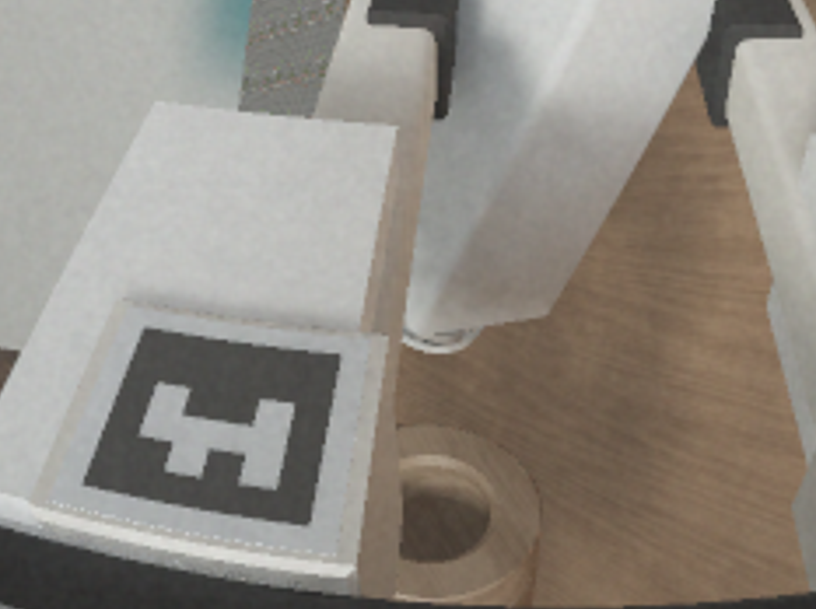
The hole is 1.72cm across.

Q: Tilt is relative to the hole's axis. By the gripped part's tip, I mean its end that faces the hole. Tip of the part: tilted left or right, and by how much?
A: Left by 20°
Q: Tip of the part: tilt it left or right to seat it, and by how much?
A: Right by 20°
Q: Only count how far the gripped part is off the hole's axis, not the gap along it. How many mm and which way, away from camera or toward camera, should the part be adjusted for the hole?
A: 18 mm toward the camera.
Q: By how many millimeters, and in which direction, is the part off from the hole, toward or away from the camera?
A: 18 mm away from the camera
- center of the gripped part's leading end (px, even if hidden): (426, 311)
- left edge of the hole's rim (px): (368, 507)
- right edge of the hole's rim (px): (490, 505)
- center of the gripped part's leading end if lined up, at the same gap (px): (424, 411)
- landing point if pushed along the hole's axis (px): (429, 414)
